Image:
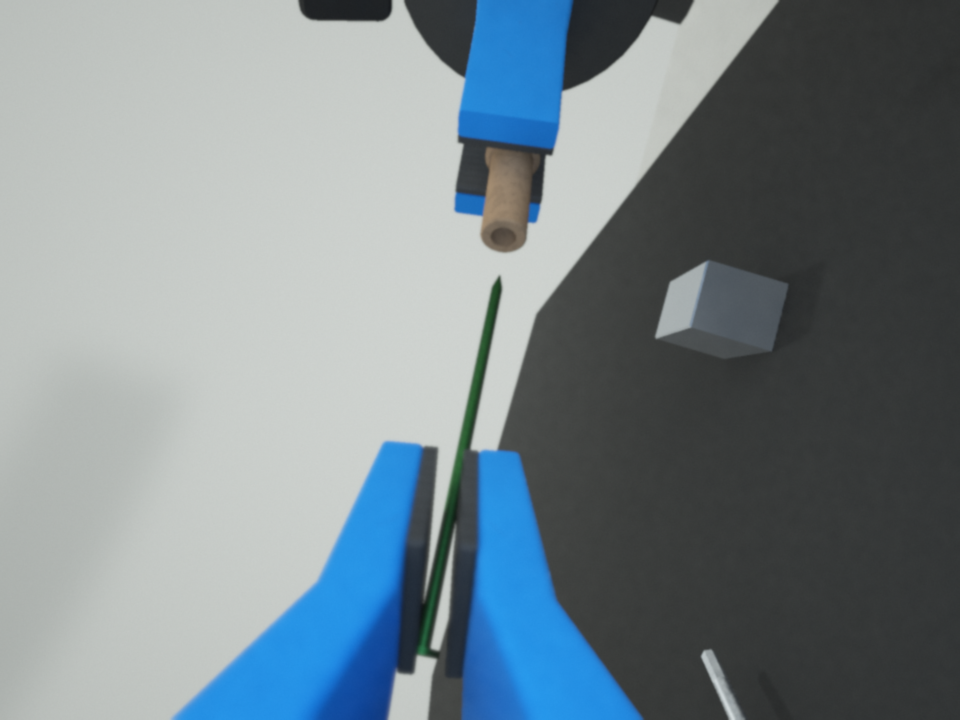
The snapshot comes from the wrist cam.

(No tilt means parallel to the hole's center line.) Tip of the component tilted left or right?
Right
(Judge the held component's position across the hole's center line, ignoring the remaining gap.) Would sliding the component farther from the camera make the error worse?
Yes
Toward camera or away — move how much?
3.6 mm toward the camera.
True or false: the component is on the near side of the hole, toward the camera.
False
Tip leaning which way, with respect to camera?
Toward the camera.
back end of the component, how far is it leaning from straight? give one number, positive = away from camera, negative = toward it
+3°
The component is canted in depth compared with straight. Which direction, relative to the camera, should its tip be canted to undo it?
Away from the camera
